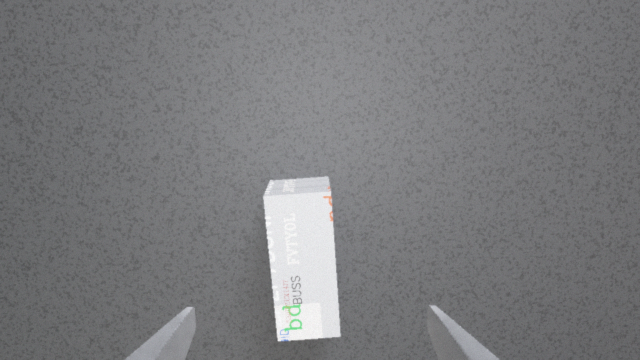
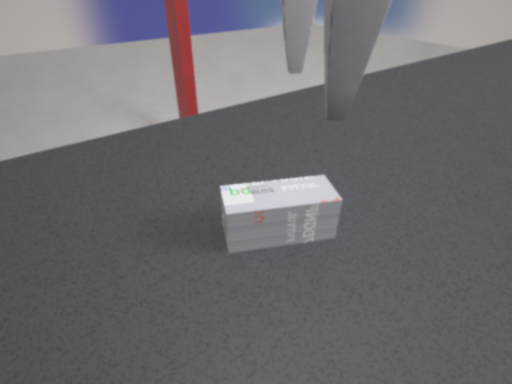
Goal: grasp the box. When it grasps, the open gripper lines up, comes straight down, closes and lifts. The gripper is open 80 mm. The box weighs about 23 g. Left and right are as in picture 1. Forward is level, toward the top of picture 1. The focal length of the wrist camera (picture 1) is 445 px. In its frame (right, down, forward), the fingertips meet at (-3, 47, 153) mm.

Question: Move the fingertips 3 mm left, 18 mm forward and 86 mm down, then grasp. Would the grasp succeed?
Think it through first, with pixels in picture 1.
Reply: Open fingertips: (228, 199) and (381, 199)
Their height above the table: 20 mm
Way in: clear.
The fingers overlap it by 14 mm from their tips.
Width at the pads: 32 mm
Once gripped, the pads press on it head-on.
Weight: about 23 g
Center of mass: (304, 256), 33 mm horizontally from the middle of where it's gripped
The pads can hold that.
Answer: Yes.

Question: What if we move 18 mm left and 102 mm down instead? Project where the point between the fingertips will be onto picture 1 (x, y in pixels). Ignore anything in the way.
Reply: (279, 223)

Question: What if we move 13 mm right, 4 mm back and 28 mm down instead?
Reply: (343, 288)

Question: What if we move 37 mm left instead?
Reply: (203, 317)

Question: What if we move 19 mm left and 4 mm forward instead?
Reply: (257, 306)
